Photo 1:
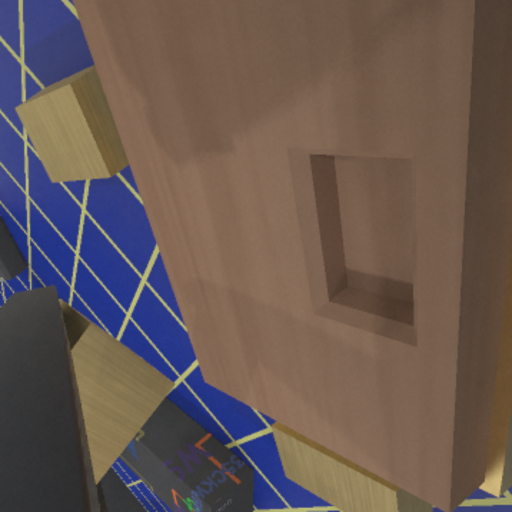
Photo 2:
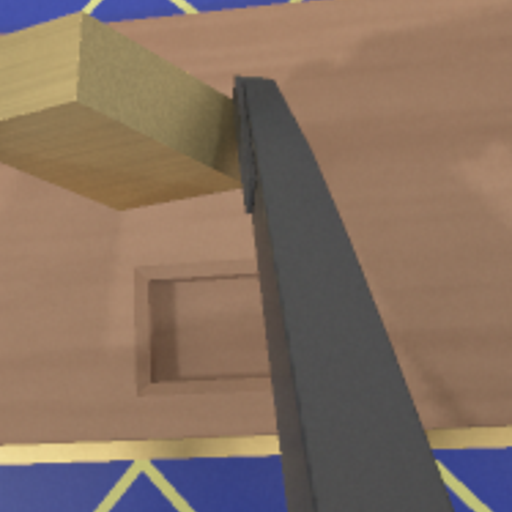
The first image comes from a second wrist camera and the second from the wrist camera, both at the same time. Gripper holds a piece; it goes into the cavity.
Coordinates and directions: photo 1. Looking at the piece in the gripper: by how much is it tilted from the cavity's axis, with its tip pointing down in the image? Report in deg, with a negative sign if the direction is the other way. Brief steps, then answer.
Tip at [119, 342]
10 mm back along its center line: [82, 392]
If it were straight, that would be at [70, 379]
The difference has a component of 16.1 px down in the image
At about 6.25 px/mm, that's 16.1 / 6.25 = 2.6 mm
Its back end leans asin(2.6 / 10) = 15° that way, so its tip points up in the image
Final answer: -15
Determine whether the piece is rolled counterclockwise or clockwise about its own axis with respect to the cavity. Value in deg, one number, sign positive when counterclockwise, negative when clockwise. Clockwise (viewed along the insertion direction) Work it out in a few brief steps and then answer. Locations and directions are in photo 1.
Across its tip, its midline runs from [74, 310] to [157, 370]
Matched to the cavity, that would run from [74, 309] to [158, 370]
So it's rolled about 1° clockwise
Final answer: -1
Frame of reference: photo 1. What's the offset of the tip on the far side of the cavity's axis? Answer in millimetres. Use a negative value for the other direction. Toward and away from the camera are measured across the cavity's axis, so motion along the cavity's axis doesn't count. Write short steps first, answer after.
Tip at [119, 342], cavity at [353, 249]
Gap along the axis ≈ 31.1 mm
Pushed straight in, it lands at [262, 233]
Its miss has a component of 61.5 px farther from the camera
Scale that way ≈ 4.48 px/mm
Offset = 61.5 / 4.48 = 13.7 mm
Final answer: 13.7
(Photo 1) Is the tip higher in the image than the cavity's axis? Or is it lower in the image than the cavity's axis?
higher
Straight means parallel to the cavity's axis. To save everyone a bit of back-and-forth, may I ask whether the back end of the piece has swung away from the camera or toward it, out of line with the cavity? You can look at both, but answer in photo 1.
Away
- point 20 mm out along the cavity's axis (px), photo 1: [250, 332]
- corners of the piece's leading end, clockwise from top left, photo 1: [60, 298], [141, 357], [175, 384], [91, 322]
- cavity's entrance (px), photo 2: [227, 324]
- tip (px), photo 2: [182, 160]
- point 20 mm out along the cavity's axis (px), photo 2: [205, 308]
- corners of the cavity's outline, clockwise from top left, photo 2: [145, 278], [305, 267], [315, 374], [148, 382]
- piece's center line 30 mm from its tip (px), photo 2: [34, 88]
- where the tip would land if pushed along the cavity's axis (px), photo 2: [218, 207]
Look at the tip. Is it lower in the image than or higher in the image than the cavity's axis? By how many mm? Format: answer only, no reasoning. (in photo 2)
higher, 17.4 mm
